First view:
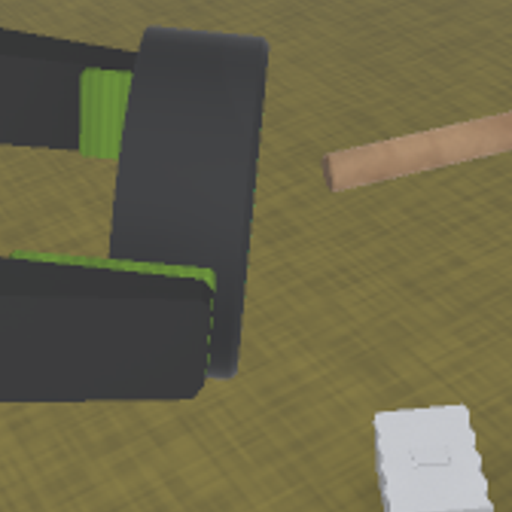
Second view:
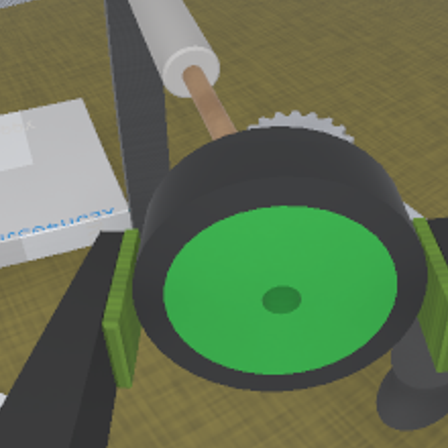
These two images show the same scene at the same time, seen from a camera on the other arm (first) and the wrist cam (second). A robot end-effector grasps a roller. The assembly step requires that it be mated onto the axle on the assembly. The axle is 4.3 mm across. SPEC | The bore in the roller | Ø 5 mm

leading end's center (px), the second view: (275, 238)
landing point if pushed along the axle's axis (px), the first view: (328, 188)
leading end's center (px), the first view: (253, 206)
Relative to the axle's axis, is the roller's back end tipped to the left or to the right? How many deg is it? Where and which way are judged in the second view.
left, 13 degrees
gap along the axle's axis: 8.7 mm
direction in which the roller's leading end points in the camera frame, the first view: [1.00, 0.10, 0.02]
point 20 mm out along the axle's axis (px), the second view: (308, 286)
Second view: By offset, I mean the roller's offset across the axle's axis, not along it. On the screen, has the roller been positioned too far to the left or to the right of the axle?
It has been positioned too far to the left.
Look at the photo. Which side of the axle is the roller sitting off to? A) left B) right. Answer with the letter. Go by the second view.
A
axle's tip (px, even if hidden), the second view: (255, 190)
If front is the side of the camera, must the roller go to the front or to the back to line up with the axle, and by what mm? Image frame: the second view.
To the front, 1.8 mm.
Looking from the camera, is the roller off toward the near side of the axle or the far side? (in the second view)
Far side
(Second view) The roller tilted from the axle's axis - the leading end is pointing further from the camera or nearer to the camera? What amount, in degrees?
further, 16 degrees
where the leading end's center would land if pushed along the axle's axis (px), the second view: (254, 200)
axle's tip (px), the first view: (327, 173)
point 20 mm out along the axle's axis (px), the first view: (152, 214)
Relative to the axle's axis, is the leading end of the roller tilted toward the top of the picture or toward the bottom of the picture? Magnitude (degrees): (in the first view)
down, 19 degrees
